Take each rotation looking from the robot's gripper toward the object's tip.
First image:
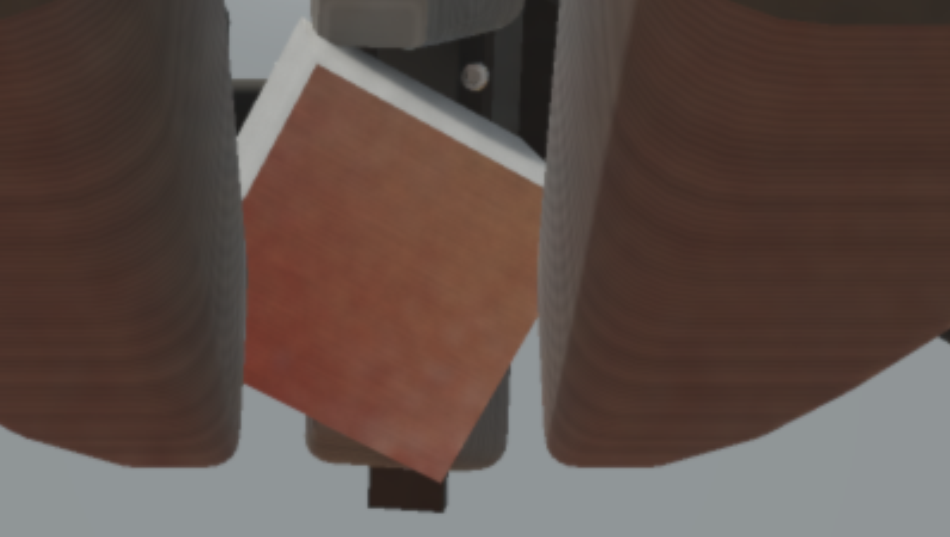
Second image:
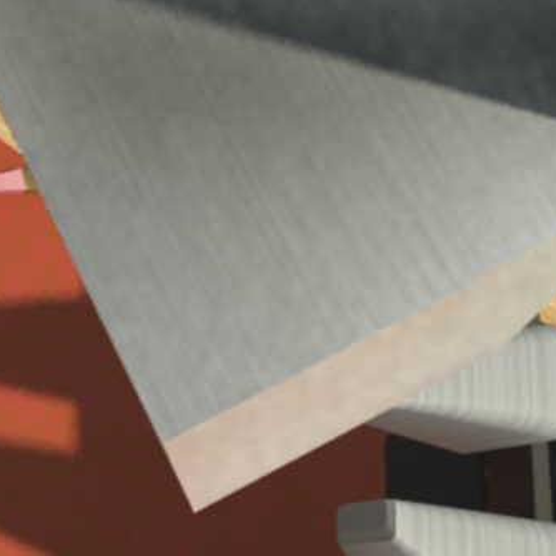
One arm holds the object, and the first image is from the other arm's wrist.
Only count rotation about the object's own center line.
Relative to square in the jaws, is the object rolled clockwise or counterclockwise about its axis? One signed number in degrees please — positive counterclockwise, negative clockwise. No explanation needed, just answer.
27.6
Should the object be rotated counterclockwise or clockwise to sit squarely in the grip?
Clockwise
